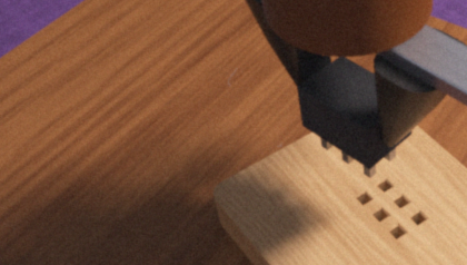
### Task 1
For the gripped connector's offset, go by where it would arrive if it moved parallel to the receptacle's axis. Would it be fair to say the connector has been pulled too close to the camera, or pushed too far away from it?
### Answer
pushed
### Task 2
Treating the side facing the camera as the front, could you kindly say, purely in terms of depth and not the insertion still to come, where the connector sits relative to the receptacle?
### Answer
Behind it
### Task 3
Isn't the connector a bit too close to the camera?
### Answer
No
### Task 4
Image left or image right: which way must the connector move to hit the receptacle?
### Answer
Image right
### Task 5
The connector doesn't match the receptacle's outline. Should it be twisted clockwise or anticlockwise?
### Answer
clockwise
